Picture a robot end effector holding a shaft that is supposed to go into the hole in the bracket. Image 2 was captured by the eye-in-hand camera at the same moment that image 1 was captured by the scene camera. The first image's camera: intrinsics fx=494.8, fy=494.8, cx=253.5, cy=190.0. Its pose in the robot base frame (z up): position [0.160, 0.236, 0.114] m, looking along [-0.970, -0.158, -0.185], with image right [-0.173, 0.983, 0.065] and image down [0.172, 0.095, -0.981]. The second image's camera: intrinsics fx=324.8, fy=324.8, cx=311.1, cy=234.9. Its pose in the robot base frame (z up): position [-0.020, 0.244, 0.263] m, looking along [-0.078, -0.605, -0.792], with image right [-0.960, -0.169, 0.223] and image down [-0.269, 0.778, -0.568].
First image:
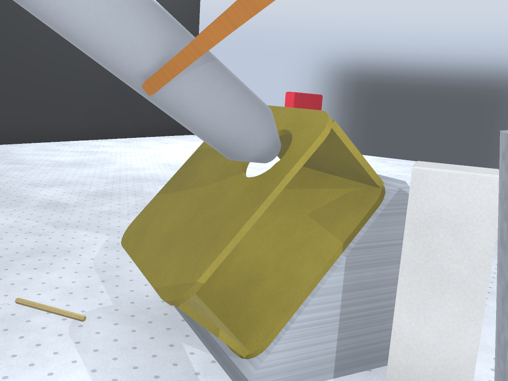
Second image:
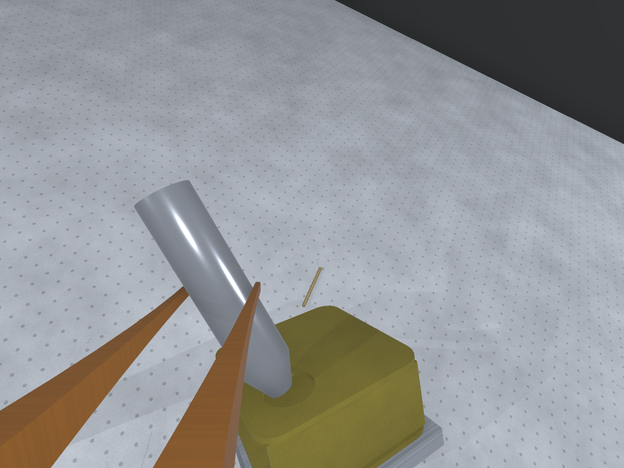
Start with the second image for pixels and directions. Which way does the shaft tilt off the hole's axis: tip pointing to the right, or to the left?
Right
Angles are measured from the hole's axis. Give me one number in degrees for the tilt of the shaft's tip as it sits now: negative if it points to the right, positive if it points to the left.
-17°
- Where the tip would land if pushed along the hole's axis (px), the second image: (281, 391)
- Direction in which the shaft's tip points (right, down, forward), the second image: [0.47, 0.87, 0.14]
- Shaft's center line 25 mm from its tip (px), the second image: (255, 346)
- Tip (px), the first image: (268, 150)
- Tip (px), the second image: (281, 388)
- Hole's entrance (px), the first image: (266, 152)
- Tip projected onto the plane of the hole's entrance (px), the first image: (271, 153)
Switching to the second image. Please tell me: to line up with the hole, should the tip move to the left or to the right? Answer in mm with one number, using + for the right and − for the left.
3.7
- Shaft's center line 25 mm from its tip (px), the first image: (230, 118)
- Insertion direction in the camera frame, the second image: [0.18, 0.96, 0.20]
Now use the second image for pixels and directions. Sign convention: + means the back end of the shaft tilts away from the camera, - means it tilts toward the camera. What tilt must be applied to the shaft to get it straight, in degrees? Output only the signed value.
-6
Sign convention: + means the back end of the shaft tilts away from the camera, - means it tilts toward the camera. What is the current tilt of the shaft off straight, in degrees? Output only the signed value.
+6
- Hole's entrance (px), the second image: (288, 387)
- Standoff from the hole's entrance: 2.0 mm
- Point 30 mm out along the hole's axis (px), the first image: (218, 100)
